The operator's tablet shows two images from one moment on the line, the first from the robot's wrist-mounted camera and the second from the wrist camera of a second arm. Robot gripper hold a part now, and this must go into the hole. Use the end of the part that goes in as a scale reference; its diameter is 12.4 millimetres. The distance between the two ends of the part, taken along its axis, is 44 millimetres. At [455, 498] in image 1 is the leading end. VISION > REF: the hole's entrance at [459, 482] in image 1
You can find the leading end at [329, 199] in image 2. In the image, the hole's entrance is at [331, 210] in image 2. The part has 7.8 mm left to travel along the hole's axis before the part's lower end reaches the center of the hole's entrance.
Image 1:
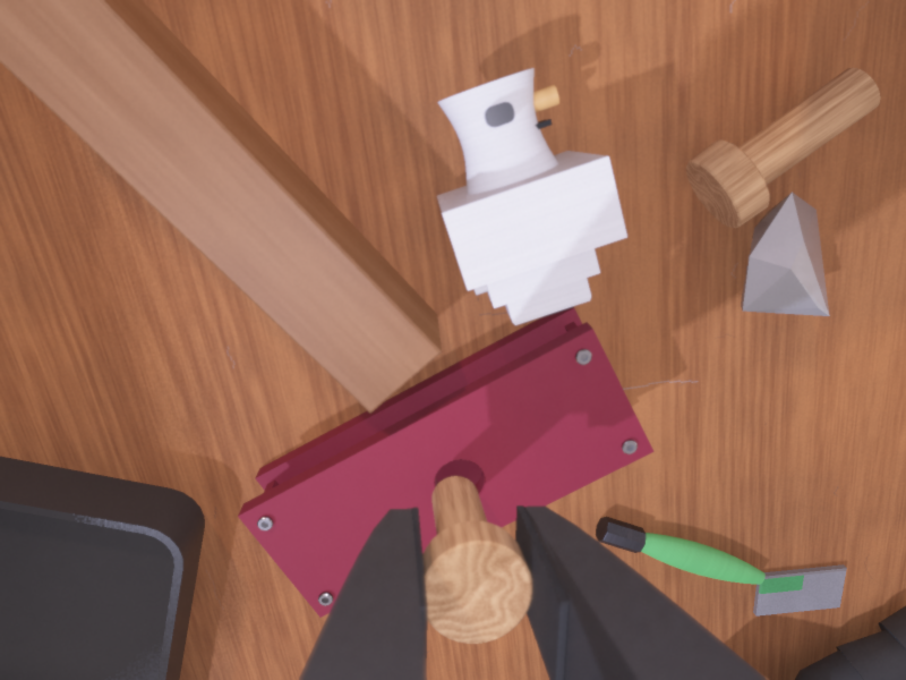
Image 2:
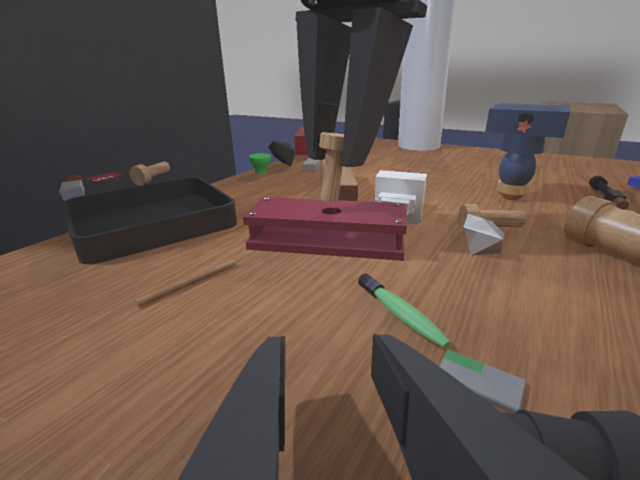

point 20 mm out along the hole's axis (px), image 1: [465, 526]
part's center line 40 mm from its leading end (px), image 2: [336, 140]
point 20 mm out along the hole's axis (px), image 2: [331, 183]
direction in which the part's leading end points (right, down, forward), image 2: [-0.12, 0.94, 0.33]
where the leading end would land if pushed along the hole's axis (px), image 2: [329, 210]
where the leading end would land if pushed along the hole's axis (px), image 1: [453, 482]

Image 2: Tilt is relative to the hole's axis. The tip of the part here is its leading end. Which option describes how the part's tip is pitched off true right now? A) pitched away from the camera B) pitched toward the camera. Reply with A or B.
B

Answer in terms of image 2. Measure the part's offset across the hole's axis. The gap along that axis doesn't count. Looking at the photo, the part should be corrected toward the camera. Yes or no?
Yes

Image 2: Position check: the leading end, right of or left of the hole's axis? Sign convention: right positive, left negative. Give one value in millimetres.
-1.4

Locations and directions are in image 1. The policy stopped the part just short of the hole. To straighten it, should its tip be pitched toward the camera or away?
Its tip should be pitched toward the camera.

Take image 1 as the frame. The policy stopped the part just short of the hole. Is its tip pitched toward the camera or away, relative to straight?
Its tip is pitched away from the camera.
